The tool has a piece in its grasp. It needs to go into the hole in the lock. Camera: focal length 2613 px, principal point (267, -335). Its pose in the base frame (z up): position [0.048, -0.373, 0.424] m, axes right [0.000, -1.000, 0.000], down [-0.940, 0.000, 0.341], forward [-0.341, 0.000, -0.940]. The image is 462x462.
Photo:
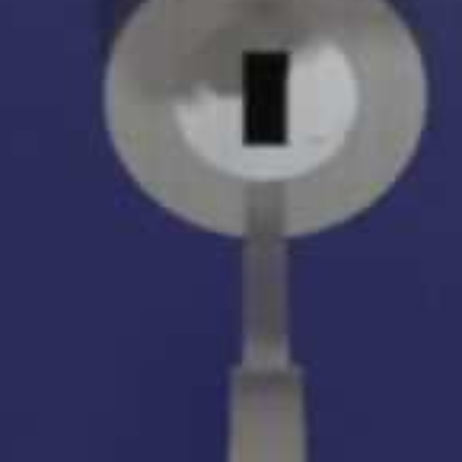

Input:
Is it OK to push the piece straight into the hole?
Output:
Yes. It's lined up and straight, so slide it straight in.

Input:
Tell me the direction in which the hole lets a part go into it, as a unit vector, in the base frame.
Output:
[0.00, 0.00, -1.00]

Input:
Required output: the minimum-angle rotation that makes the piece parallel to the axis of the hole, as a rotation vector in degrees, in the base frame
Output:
[0, 0, 0]

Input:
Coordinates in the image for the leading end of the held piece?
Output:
(264, 194)

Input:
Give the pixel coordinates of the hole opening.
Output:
(265, 98)

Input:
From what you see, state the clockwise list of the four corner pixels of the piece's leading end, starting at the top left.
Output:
(245, 181), (284, 181), (284, 208), (245, 208)

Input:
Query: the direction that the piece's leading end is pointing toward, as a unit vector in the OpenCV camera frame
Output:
[0.00, -0.34, 0.94]

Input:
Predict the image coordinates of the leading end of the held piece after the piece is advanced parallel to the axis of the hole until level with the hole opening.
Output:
(265, 99)

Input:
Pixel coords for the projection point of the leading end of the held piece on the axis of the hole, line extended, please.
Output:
(265, 194)

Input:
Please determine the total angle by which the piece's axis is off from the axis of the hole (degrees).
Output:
0
